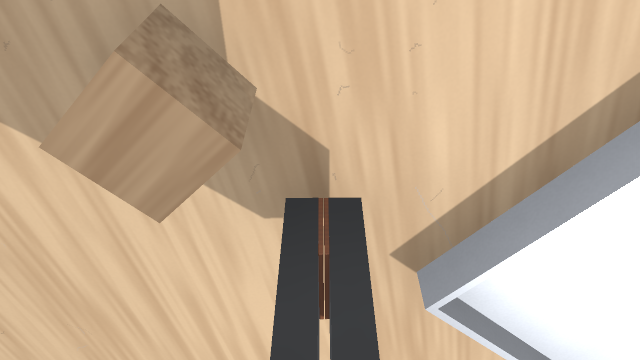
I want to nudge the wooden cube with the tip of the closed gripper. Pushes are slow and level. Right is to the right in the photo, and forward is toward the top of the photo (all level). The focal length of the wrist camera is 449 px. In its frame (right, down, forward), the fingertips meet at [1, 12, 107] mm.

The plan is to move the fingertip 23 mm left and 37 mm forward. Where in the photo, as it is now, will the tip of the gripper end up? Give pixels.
[205, 90]

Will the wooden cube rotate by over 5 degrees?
Yes
